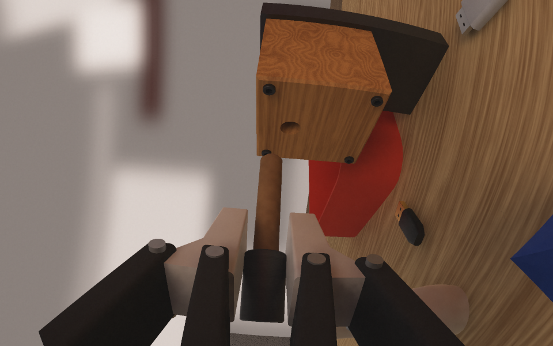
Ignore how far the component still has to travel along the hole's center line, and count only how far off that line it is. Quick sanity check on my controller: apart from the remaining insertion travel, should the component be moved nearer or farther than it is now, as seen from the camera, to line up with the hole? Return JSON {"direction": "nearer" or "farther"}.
{"direction": "farther"}
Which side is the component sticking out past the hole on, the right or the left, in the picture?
left
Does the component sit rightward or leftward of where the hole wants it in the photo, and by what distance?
Leftward, 7.6 mm
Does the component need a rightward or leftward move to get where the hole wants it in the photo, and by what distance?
Rightward, 7.6 mm
